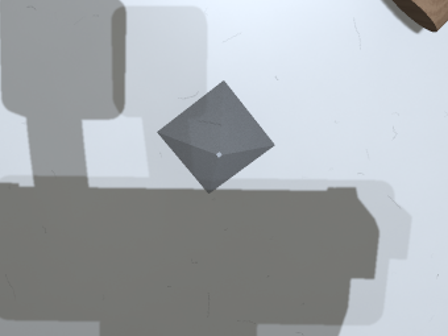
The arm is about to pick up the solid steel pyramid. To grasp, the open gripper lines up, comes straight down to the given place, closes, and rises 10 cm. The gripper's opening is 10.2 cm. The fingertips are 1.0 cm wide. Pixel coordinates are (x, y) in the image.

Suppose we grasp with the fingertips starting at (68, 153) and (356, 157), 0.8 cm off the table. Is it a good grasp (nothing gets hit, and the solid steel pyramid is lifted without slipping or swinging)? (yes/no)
no
